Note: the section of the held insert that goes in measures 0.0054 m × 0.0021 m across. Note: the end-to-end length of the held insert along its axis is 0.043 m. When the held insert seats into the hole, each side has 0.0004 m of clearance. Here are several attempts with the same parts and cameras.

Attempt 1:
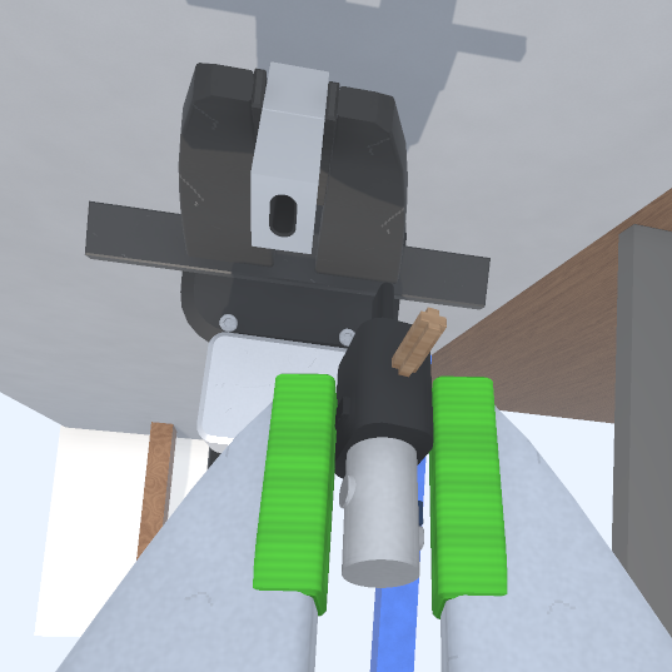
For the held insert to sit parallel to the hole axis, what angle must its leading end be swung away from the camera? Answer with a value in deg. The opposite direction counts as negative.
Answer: -2.1
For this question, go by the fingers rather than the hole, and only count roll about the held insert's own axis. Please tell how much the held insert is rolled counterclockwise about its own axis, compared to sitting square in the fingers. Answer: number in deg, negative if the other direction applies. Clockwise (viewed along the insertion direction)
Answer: -20.3
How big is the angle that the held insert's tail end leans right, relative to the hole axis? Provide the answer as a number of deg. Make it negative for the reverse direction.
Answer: +0.2

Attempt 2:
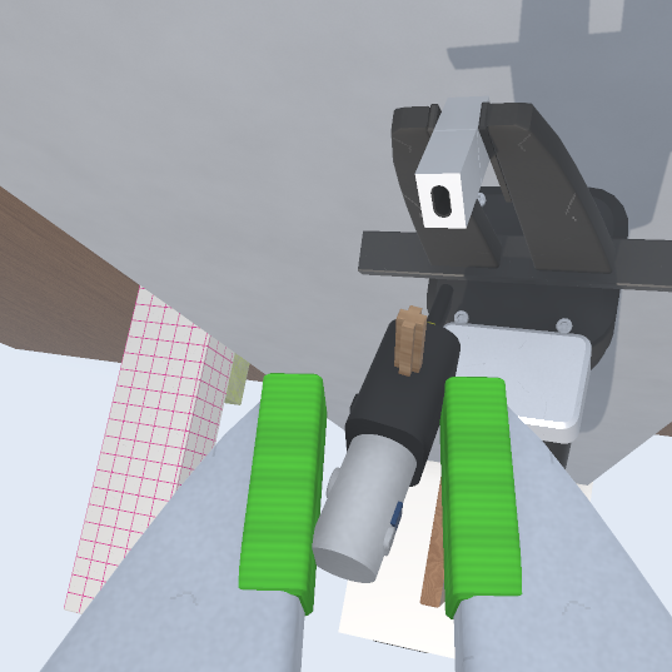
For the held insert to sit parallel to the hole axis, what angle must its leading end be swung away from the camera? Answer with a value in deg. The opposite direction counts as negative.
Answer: +0.7
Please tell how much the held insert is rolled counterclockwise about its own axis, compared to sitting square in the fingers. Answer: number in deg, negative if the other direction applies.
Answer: 0.0
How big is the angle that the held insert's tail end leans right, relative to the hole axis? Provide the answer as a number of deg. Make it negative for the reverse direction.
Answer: -1.9

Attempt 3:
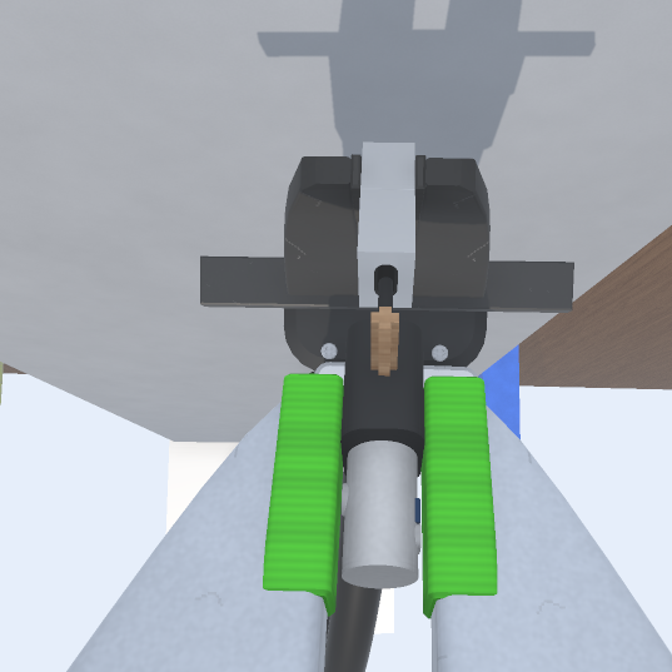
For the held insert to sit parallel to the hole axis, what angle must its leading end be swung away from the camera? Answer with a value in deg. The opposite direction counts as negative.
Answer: 0.0
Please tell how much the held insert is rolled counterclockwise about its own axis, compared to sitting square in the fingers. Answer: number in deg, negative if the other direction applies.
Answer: 0.0
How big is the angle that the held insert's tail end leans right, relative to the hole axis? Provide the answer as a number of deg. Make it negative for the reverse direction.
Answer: 0.0

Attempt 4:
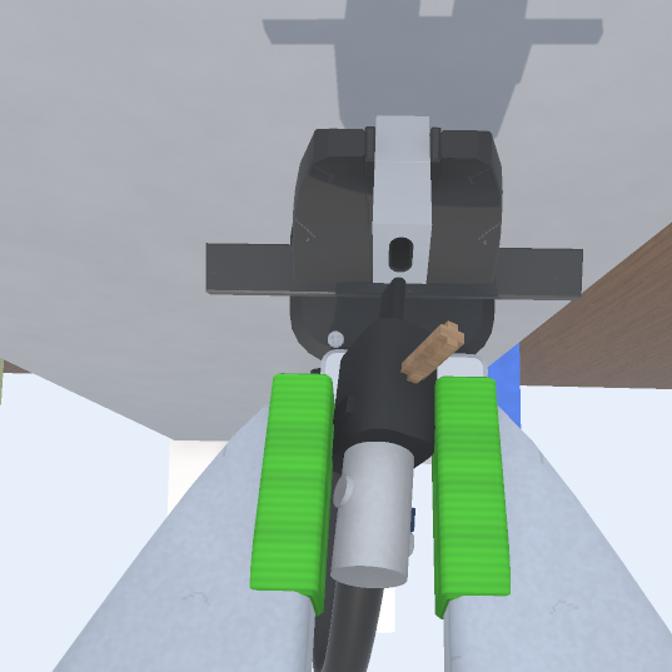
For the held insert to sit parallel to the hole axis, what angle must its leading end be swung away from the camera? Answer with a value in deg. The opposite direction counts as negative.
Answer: +0.9
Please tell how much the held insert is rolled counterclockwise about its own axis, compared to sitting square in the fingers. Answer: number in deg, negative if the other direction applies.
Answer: -27.4
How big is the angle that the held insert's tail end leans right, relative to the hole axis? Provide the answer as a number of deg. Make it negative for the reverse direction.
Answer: -3.2
